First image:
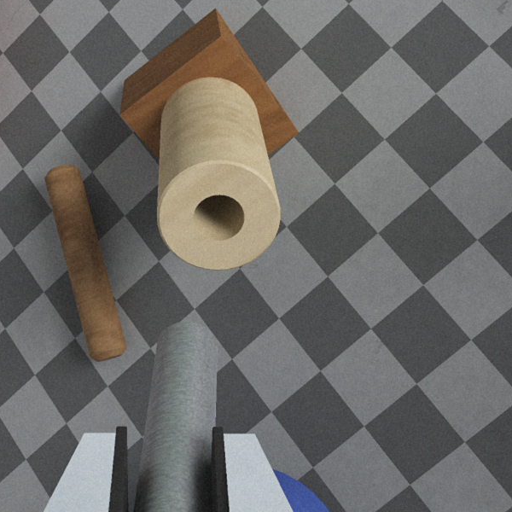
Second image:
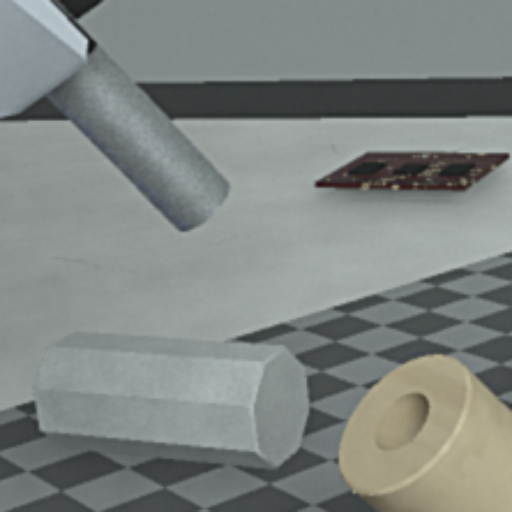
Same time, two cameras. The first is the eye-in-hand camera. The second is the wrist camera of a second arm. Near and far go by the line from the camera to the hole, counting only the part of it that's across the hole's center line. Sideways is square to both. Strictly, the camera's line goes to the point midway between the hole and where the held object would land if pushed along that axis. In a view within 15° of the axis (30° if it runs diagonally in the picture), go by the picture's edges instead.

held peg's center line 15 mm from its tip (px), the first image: (180, 429)
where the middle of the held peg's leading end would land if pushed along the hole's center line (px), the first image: (184, 217)
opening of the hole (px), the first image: (218, 218)
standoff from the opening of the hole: 34 mm
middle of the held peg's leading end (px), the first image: (187, 347)
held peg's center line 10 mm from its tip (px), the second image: (138, 138)
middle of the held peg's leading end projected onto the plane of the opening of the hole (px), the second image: (401, 389)
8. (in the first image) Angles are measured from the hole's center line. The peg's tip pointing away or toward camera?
away
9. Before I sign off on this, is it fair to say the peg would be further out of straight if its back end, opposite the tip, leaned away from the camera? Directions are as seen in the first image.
No
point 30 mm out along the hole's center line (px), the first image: (229, 328)
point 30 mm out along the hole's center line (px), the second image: (226, 262)
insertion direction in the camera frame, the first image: [-0.01, -0.42, 0.91]
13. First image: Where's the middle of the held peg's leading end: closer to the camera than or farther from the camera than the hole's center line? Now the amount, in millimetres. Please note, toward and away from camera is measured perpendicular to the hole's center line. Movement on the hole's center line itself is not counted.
0 mm
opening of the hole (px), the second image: (401, 421)
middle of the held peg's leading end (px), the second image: (203, 205)
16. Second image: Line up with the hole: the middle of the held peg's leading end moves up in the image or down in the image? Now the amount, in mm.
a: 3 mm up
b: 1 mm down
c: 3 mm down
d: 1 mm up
c
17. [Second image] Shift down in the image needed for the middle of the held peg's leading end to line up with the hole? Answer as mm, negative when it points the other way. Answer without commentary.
+3
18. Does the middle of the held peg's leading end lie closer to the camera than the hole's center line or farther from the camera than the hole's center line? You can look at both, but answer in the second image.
farther
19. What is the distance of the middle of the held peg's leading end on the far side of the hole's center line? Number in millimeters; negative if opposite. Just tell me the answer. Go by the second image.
+5
